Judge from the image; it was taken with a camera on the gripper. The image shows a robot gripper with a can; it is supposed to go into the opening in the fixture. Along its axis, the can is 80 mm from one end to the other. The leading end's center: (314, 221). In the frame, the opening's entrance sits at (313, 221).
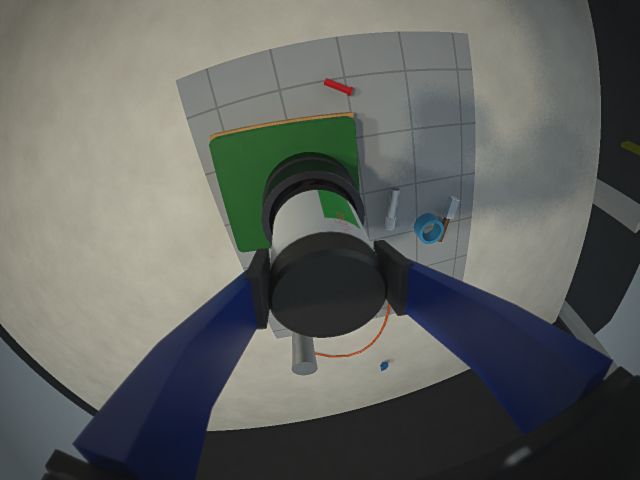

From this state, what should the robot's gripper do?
It's lined up and straight, so guide it straight in.
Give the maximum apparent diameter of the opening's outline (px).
83
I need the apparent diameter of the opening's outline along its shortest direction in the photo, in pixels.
73
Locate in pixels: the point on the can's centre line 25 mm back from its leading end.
(318, 240)
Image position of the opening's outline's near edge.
(306, 182)
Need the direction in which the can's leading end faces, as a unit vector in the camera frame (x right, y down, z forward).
[-0.10, -0.52, 0.85]
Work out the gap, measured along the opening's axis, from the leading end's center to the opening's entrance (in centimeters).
0.16
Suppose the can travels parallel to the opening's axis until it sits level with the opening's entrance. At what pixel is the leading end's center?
(314, 220)
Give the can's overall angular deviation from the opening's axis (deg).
0
